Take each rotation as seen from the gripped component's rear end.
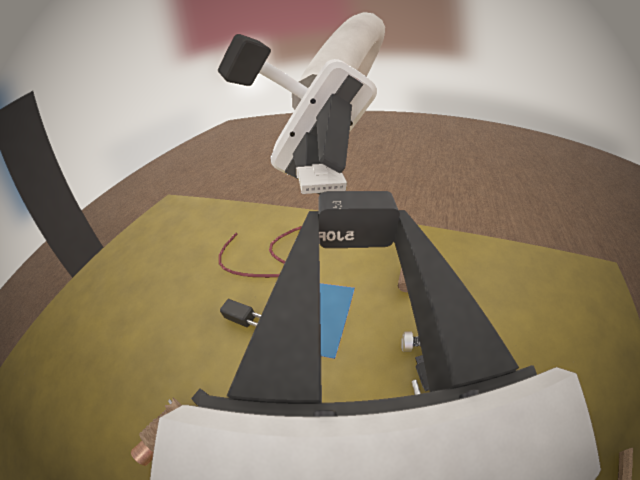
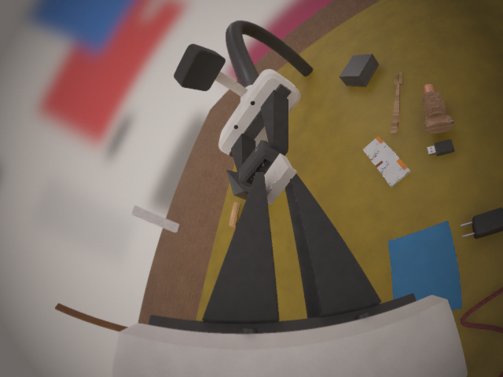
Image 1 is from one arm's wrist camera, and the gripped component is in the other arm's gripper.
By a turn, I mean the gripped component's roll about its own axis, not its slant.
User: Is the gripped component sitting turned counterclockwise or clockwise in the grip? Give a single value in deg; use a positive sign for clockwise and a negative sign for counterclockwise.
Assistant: 31
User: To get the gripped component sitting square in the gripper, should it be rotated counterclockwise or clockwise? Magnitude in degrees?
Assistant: 31° counterclockwise
